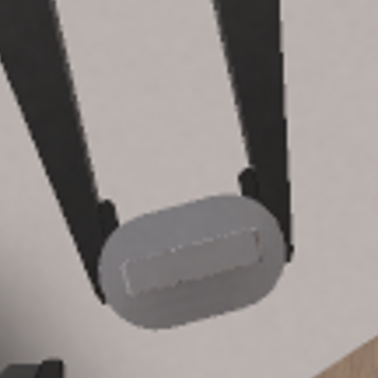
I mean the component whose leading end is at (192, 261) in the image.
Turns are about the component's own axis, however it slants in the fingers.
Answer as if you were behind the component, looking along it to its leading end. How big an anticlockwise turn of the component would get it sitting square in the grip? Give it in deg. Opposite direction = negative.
3
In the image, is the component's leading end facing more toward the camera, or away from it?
toward
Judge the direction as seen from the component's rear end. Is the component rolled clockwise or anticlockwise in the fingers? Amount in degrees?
clockwise, 3°
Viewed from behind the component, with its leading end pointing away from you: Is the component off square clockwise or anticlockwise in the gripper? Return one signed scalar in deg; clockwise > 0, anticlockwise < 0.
3
